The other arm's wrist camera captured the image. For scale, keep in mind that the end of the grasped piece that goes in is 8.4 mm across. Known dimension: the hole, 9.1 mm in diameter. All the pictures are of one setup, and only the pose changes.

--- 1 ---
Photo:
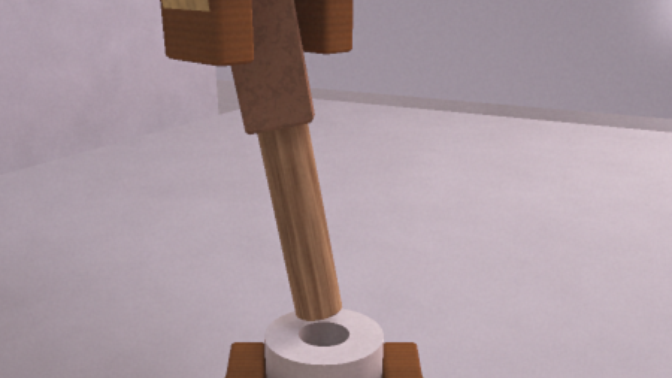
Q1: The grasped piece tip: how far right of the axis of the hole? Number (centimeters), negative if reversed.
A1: -0.08
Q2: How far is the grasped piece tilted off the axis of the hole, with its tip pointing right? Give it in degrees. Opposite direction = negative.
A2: 11
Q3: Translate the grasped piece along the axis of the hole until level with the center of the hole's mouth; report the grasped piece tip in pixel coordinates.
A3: (319, 326)

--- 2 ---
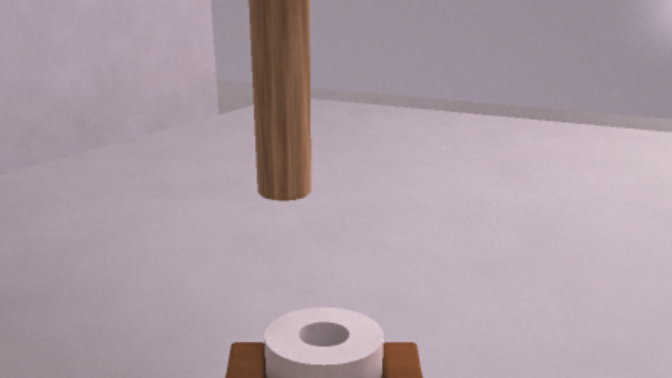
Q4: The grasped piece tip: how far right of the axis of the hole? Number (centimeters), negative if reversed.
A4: -0.62
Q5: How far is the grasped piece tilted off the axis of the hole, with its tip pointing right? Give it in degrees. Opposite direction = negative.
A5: 0
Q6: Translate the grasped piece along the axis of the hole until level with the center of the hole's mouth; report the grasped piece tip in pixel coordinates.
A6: (288, 338)
